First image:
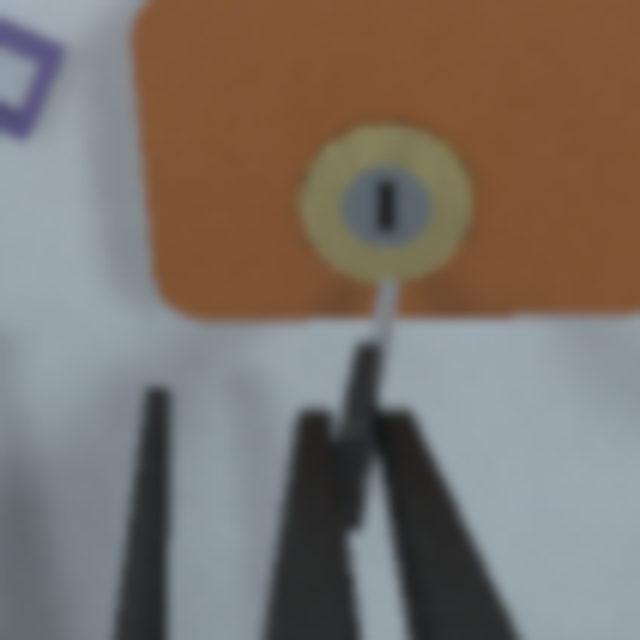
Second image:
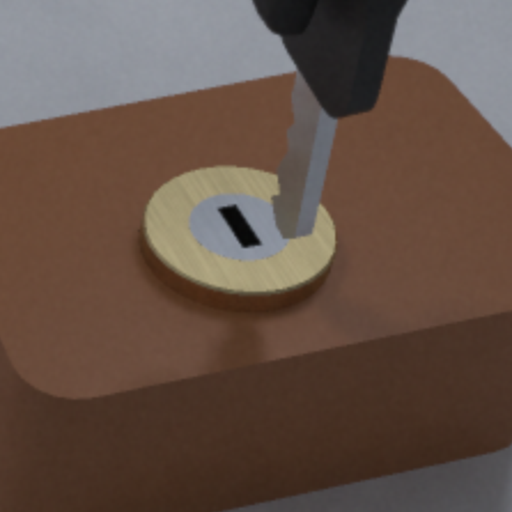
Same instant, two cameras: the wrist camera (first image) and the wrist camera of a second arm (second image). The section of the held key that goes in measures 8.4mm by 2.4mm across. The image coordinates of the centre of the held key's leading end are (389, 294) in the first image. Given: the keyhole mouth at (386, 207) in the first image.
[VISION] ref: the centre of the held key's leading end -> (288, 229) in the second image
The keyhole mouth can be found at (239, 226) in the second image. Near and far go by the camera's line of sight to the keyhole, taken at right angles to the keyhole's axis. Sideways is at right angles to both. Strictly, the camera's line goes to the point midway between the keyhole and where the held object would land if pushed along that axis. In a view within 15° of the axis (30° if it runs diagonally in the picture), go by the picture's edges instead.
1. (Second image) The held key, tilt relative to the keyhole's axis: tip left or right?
right
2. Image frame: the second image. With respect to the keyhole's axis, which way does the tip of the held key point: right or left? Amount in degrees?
3.8 deg right
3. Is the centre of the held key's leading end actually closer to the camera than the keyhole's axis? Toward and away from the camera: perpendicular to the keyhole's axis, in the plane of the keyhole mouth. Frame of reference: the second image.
yes
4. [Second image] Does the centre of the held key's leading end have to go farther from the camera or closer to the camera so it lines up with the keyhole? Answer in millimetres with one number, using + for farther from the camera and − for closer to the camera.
8.7
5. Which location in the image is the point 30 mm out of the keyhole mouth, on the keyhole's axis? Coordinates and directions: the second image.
(284, 58)
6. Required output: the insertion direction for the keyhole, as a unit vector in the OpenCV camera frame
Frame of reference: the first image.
[0.09, -0.44, 0.89]
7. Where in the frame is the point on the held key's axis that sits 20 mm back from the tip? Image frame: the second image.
(309, 121)
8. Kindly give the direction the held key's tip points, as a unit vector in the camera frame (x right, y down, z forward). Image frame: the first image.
[0.20, -0.48, 0.86]
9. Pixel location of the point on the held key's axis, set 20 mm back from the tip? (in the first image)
(375, 362)
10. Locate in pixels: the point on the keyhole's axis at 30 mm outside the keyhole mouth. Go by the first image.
(388, 295)
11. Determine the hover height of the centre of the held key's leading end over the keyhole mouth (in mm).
9.0
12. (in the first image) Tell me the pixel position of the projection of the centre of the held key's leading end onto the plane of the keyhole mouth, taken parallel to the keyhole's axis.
(388, 268)
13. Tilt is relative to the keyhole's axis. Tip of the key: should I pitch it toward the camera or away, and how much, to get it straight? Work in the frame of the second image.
Toward, 5.5°
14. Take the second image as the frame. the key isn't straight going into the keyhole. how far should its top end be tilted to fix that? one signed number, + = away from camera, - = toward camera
+5.5°
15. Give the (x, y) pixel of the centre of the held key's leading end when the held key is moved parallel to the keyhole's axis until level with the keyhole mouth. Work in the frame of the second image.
(273, 276)
